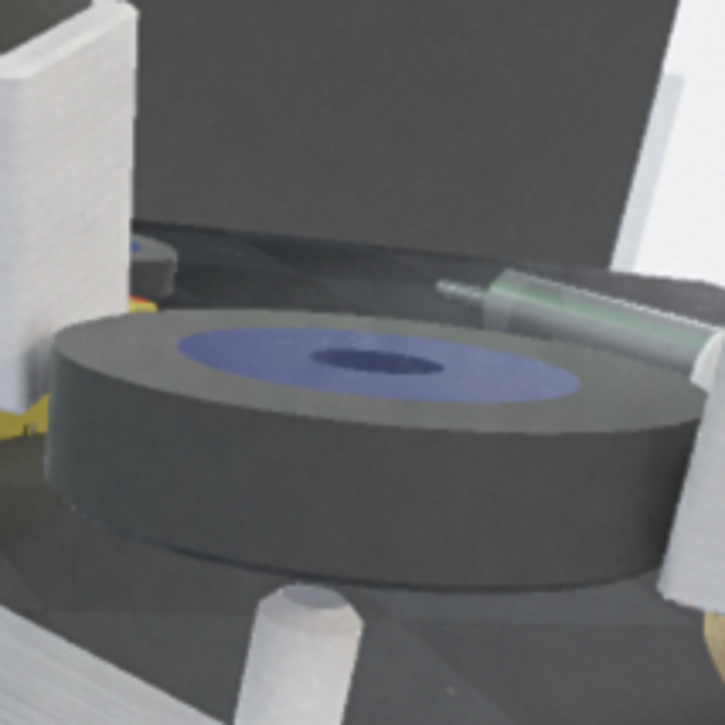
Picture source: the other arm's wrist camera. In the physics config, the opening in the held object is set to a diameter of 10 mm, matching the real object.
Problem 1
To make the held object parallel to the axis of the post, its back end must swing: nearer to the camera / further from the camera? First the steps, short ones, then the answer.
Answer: Leading end at (358, 501)
10 mm back along its center line: (375, 369)
If it were straight, that would be at (387, 372)
The difference has a component of 1.2 px further from the camera
At about 2.8 px/mm, that's 1.2 / 2.8 = 0.4 mm
Its back end leans asin(0.4 / 10) = 2° that way, so its leading end points nearer to the camera
Final answer: nearer
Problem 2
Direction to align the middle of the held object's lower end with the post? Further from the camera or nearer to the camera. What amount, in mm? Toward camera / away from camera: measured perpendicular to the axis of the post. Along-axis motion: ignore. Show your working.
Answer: Leading end at (358, 501), post at (314, 597)
Gap along the axis ≈ 8.4 mm
Pushed straight on, it lands at (335, 605)
Its miss has a component of 3.5 px nearer to the camera
Scale that way ≈ 4.25 px/mm
Offset = 3.5 / 4.25 = 0.8 mm
Final answer: 0.8 mm further
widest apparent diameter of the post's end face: 67 px
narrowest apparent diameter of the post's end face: 22 px
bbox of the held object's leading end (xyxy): [45, 432, 685, 597]
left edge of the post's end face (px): (281, 590)
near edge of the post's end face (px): (311, 607)
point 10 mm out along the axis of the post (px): (340, 474)
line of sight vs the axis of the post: 71 degrees
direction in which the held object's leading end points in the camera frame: [-0.07, 0.94, 0.34]
